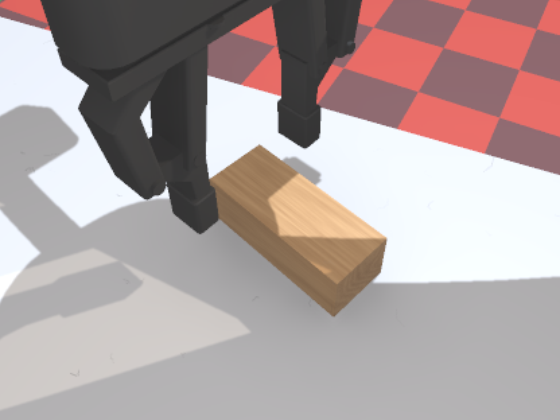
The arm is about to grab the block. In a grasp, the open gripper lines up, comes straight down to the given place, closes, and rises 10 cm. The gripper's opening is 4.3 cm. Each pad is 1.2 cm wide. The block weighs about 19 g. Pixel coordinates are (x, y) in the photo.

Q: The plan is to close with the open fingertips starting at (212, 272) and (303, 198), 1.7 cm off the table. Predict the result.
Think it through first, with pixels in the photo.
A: Way in: a finger hits the block at (319, 200).
Answer: A finger hits the block on the way in.
